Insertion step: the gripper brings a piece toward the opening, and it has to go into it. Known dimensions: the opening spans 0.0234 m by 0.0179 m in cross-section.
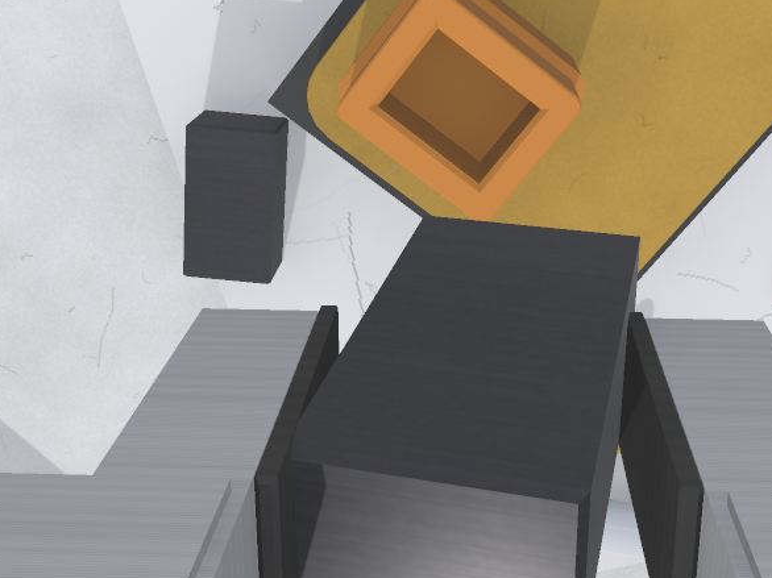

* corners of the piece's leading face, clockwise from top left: (432, 219), (633, 239), (624, 364), (435, 340)
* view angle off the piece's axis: 31.4 deg
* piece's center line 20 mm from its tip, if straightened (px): (538, 381)
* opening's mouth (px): (458, 108)
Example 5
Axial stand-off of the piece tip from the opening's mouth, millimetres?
Unclear from nearly end-on: about 81 to 101 mm. A look from the side would settle it.
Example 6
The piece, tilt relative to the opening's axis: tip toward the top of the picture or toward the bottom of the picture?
up
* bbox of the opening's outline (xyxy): [376, 29, 540, 185]
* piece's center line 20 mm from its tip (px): (487, 408)
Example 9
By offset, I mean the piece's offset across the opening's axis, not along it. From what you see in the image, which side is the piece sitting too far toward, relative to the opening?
The right
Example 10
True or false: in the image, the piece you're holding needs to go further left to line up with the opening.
True
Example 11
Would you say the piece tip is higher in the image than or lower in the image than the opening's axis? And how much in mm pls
0.1 mm higher
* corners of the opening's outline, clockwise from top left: (437, 29), (540, 110), (479, 185), (376, 107)
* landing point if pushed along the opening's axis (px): (512, 108)
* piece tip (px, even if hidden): (529, 292)
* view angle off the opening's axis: 12.0 deg
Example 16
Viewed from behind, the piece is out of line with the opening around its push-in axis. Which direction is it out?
Counterclockwise
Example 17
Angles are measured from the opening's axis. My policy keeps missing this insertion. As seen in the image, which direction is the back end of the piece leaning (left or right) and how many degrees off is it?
Left, 12.0 degrees
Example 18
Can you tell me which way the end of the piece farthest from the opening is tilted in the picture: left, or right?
Left
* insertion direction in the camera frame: [0.03, -0.29, 0.96]
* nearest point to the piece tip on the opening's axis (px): (434, 291)
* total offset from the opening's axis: 9.5 mm
